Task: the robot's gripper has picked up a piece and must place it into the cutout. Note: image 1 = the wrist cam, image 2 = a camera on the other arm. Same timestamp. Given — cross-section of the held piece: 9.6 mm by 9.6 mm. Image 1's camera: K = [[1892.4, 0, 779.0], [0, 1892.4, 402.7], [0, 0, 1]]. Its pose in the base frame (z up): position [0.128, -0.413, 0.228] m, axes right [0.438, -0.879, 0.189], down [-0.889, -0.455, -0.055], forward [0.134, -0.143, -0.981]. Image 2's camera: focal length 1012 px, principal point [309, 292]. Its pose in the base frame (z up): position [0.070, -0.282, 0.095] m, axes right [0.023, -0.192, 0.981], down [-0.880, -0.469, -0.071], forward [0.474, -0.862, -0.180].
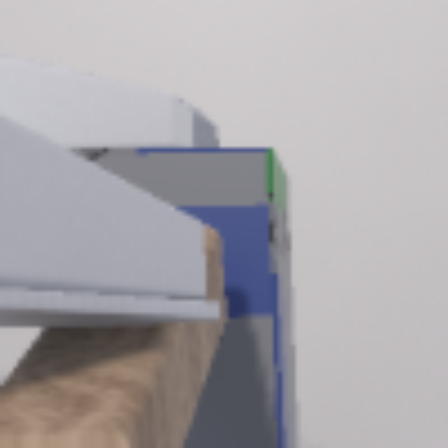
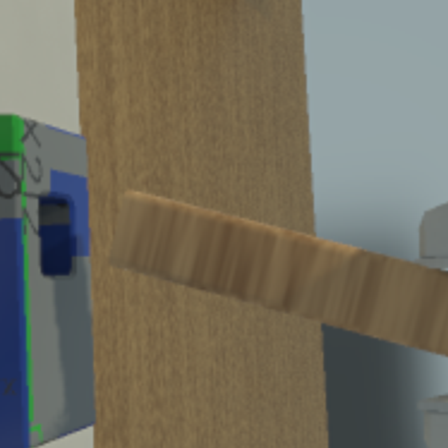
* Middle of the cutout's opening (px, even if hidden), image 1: [162, 293]
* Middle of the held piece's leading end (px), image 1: [168, 279]
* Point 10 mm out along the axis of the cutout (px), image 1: [147, 286]
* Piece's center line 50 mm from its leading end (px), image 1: [87, 437]
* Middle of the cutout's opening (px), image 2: [58, 236]
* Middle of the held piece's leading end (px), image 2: [129, 229]
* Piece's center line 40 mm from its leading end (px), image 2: [440, 310]
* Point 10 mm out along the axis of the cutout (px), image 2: [134, 233]
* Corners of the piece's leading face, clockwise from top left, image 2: [125, 189], [151, 194], [134, 265], [106, 265]
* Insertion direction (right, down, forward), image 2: [-0.98, 0.03, 0.18]
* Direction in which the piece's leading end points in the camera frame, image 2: [-0.95, -0.25, 0.16]
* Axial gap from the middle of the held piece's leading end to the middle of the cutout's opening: 9 mm
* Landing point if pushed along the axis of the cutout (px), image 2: [63, 231]
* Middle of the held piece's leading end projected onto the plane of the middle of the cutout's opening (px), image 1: [180, 286]

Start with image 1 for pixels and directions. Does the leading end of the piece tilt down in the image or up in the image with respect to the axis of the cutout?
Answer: Up

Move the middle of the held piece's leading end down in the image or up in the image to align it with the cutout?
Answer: Down

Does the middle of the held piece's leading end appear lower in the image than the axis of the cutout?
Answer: No

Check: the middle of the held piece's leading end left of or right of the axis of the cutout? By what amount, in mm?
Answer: Right, 2 mm

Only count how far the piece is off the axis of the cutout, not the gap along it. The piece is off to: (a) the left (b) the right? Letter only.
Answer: b

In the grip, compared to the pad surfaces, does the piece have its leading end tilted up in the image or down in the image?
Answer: Up

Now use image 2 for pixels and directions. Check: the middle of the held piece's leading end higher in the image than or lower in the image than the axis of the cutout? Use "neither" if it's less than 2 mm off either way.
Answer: neither
